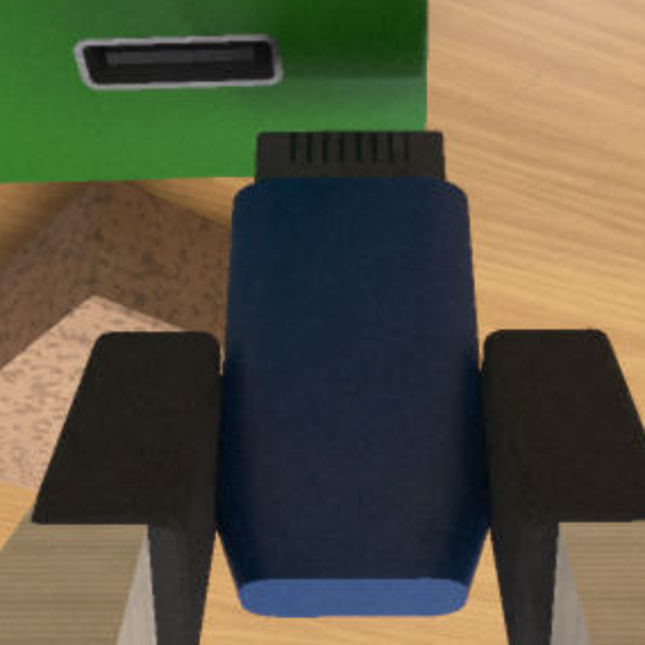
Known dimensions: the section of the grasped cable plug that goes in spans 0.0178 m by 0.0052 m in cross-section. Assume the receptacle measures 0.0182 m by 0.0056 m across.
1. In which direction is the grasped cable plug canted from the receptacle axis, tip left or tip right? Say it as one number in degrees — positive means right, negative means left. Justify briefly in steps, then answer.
Tip at (350, 146)
30 mm back along its center line: (352, 427)
If it were straight, that would be at (352, 427)
The difference has a component of 0.0 px left
At about 12.0 px/mm, that's 0.0 / 12.0 = 0.0 mm
Its rear end leans asin(0.0 / 30) = 0° that way
Answer: 0

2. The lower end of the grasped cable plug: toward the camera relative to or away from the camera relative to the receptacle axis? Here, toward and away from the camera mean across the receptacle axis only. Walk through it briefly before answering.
Tip at (350, 146), receptacle at (179, 62)
Gap along the axis ≈ 6.6 mm
Pushed straight in, it lands at (349, 95)
Its miss has a component of 23.8 px away from the camera
Scale that way ≈ 6.83 px/mm
Offset = 23.8 / 6.83 = 3.5 mm
Answer: Away

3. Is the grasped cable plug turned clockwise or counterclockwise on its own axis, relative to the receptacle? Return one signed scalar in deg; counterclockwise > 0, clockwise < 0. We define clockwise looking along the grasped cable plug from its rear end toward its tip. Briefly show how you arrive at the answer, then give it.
Across its tip, its midline runs from (258, 147) to (442, 145)
Matched to the receptacle, that would run from (258, 149) to (442, 144)
So it's rolled about 2° clockwise
Answer: -2

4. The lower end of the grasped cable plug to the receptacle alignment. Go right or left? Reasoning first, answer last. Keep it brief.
Tip at (350, 146), receptacle at (179, 62)
Gap along the axis ≈ 6.6 mm
Pushed straight in, it lands at (349, 95)
Its miss has a component of 171.5 px right
Scale that way ≈ 10.18 px/mm
Offset = 171.5 / 10.18 = 16.8 mm
Answer: Left
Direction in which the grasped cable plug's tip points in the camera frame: [0.00, -0.81, 0.59]
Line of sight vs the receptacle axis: 48°
